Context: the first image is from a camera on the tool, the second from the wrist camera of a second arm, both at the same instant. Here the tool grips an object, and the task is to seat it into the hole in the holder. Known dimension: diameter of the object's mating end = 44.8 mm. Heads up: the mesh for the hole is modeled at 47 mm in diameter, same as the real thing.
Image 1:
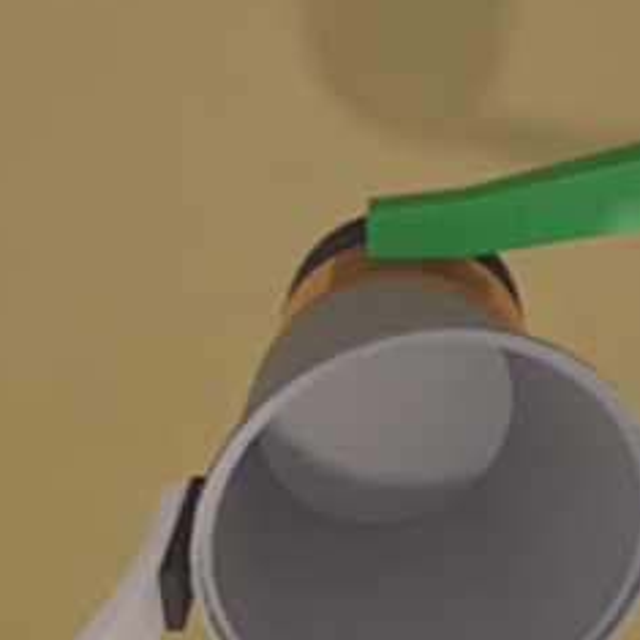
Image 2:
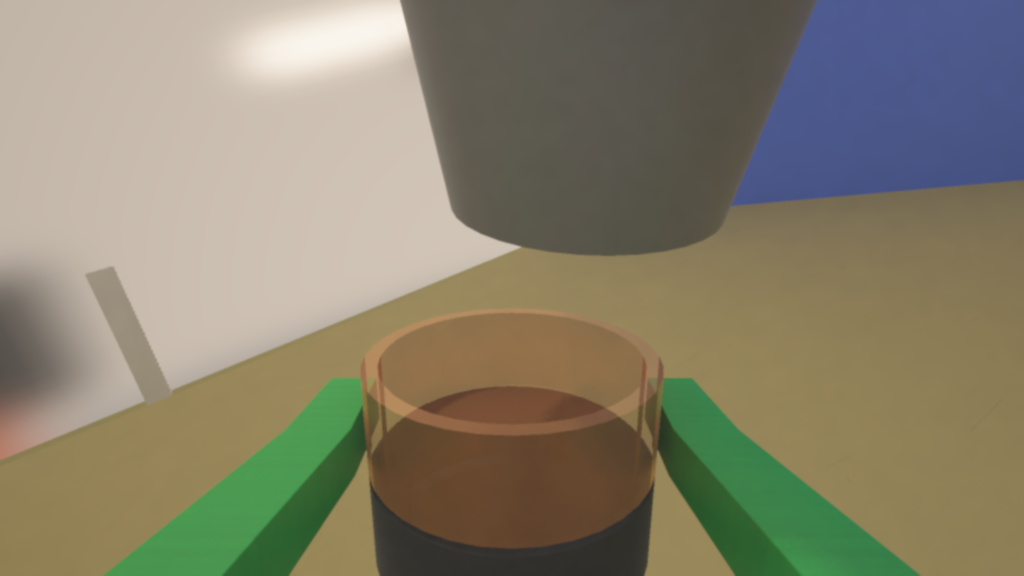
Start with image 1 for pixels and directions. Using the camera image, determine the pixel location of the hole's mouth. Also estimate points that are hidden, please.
[400, 401]

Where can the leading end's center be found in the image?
[385, 409]

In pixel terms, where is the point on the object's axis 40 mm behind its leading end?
[431, 540]

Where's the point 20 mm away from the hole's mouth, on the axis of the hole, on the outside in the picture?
[398, 452]

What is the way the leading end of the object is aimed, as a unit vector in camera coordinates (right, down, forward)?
[-0.18, -0.48, 0.86]

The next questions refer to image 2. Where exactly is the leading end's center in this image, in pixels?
[584, 201]

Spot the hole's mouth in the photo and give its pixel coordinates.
[511, 356]

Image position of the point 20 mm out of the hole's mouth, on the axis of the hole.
[511, 246]

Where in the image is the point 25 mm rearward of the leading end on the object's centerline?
[596, 39]

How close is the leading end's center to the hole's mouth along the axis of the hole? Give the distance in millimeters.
27.2 mm

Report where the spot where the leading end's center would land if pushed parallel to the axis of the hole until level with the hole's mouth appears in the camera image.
[578, 351]

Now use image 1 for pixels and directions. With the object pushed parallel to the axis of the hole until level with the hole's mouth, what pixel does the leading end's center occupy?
[389, 343]

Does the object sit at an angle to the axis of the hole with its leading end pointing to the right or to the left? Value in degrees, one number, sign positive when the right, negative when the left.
-10

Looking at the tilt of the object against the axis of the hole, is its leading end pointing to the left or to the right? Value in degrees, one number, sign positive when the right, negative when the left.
-10

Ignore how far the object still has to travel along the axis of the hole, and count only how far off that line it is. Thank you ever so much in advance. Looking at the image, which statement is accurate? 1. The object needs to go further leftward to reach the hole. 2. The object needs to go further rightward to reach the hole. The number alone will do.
2

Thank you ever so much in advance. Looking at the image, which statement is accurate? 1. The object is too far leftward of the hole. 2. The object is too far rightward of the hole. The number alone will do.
1

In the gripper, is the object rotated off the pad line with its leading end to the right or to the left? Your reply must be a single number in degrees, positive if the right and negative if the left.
-10

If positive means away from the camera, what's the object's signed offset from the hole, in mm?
-12.1 mm

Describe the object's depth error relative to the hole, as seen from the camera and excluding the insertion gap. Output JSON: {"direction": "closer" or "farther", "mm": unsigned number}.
{"direction": "closer", "mm": 12.1}

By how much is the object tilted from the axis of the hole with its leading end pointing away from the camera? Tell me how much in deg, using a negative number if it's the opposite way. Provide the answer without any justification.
+1

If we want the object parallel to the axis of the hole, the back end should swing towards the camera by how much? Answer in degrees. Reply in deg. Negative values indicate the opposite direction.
-1

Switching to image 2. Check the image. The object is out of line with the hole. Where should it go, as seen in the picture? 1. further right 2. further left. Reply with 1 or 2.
2

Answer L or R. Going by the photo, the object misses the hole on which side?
R
